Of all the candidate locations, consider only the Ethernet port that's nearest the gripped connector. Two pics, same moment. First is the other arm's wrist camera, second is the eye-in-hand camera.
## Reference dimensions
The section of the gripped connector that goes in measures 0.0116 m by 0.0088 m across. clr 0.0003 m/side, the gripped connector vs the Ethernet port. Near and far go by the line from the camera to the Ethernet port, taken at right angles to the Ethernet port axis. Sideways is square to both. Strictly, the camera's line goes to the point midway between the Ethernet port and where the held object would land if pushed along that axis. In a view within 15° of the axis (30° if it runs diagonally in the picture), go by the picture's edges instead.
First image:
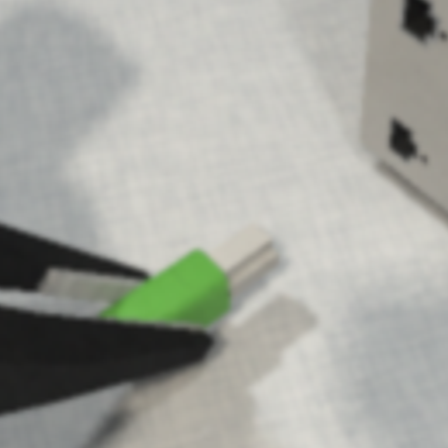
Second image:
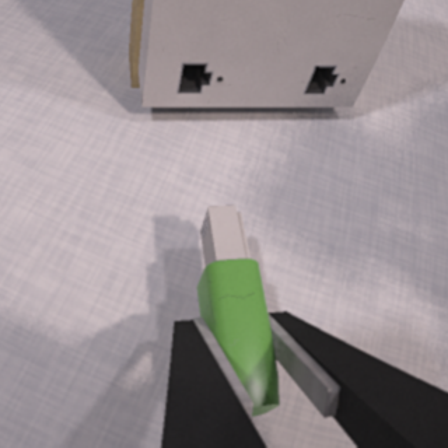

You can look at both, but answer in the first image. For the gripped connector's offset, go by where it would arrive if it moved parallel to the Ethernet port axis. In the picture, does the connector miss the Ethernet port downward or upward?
It misses downward in the picture.
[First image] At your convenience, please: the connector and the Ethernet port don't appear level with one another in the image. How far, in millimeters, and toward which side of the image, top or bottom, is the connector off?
Toward the bottom, 0.8 mm
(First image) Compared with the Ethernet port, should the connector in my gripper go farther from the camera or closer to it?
It should go closer to the camera.
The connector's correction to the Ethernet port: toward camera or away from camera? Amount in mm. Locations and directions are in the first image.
Toward camera, 1.4 mm.
